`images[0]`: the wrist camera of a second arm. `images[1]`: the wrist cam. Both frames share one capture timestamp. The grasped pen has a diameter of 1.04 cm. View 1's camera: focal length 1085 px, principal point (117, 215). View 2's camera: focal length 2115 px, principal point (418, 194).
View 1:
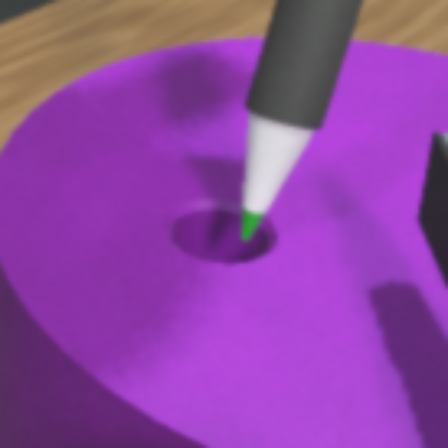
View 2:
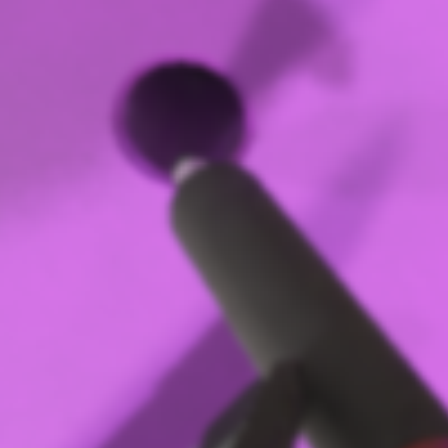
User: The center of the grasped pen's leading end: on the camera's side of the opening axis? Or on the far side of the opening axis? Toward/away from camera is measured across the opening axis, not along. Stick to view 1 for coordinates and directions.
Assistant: Camera's side

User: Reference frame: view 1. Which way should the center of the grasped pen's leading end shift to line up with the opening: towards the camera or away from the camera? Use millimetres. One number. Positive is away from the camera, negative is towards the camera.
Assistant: 2.6

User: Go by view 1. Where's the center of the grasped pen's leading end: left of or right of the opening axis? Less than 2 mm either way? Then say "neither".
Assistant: Right

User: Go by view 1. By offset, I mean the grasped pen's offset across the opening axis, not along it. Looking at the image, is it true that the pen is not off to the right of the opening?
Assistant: No

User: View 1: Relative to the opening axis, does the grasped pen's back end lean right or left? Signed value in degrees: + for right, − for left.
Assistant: 8

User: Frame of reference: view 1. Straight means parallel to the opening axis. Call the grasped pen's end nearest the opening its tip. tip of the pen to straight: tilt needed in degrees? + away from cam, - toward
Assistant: +17°

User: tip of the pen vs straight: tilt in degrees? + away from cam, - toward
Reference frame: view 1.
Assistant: -17°
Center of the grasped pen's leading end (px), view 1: (244, 238)
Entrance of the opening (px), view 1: (220, 230)
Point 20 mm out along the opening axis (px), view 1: (240, 100)
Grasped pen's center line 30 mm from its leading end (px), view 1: (313, 19)
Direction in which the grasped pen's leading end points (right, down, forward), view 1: [-0.25, 0.92, 0.30]
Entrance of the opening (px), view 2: (183, 121)
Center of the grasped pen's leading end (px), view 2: (183, 162)
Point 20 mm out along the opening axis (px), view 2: (159, 192)
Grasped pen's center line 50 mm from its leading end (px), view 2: (303, 327)
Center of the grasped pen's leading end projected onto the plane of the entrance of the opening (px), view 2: (184, 159)
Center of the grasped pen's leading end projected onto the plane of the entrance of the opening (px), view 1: (243, 244)
